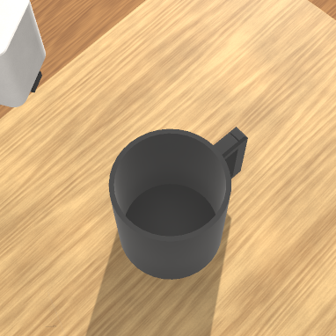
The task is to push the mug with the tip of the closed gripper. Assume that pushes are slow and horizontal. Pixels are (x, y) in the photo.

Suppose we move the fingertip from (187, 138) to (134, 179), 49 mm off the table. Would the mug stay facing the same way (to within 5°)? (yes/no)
no
